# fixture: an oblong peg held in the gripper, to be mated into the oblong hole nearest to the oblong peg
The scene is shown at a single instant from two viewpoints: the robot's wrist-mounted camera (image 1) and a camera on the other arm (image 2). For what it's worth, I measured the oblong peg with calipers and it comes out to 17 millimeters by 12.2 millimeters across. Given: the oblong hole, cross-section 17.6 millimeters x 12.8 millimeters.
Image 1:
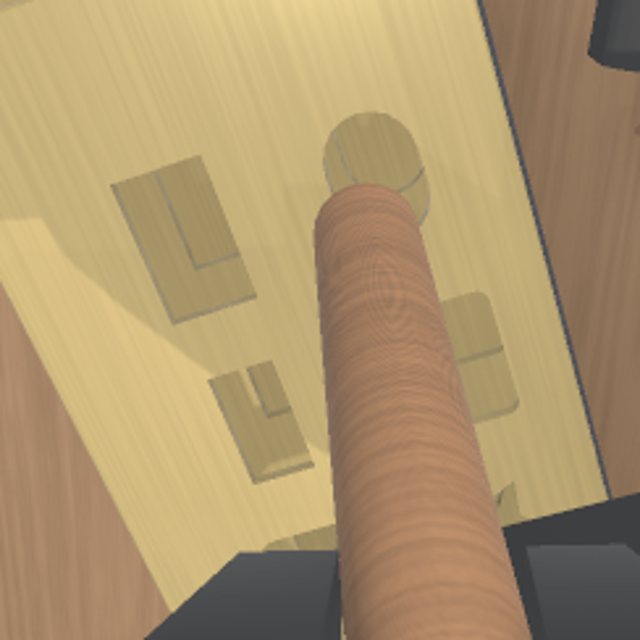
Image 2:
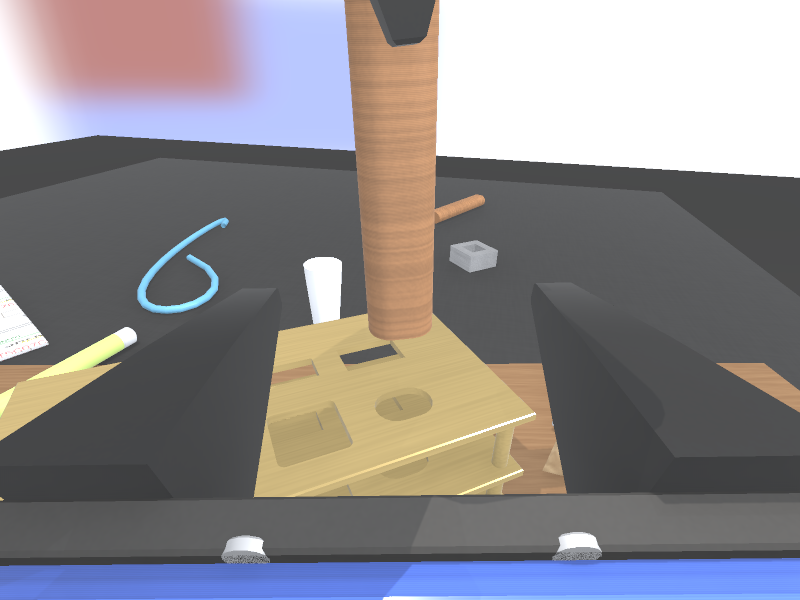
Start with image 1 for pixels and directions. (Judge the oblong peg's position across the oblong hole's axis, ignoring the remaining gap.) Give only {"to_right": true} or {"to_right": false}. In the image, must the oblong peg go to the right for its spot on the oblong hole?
{"to_right": true}

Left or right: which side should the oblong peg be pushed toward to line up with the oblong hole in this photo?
right

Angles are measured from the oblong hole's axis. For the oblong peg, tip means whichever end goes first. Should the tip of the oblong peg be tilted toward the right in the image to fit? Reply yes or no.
yes

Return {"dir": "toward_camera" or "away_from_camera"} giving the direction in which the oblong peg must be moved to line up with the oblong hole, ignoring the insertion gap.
{"dir": "toward_camera"}

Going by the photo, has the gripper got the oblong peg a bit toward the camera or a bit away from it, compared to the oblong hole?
A bit away from the camera, 2 mm.

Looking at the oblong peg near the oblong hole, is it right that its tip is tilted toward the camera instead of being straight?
Yes

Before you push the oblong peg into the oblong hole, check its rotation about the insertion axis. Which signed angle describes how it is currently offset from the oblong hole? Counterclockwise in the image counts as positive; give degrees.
-16°
